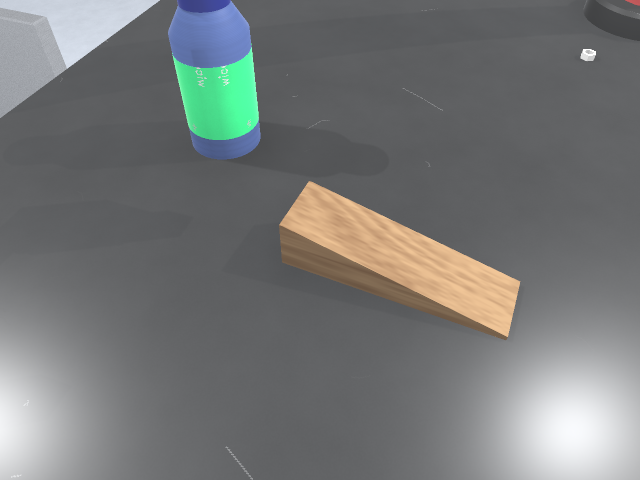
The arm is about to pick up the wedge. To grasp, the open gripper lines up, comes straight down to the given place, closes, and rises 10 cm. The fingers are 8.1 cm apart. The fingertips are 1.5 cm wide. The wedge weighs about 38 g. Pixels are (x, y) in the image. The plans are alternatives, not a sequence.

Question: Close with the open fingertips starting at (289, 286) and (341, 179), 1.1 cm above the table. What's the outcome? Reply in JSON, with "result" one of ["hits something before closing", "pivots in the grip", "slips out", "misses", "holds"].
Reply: {"result": "holds"}

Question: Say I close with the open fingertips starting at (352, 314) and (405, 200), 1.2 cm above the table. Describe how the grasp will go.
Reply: It's held firmly, and lifts cleanly.

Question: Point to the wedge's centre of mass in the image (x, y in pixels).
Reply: (370, 252)

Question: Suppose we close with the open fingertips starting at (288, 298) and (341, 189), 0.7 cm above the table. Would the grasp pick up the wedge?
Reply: Yes

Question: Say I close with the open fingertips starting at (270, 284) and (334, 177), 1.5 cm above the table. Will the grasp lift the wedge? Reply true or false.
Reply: true

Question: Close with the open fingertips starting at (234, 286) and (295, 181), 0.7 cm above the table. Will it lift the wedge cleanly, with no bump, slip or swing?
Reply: No

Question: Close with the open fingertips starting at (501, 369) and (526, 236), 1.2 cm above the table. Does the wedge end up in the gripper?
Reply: No.

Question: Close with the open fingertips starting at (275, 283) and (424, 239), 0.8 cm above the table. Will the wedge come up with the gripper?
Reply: No.

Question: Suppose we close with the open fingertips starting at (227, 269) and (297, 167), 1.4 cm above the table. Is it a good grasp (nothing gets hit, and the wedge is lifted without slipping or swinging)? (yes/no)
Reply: no

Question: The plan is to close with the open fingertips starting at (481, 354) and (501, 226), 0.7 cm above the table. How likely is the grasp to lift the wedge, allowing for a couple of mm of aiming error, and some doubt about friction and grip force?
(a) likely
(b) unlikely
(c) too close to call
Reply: c
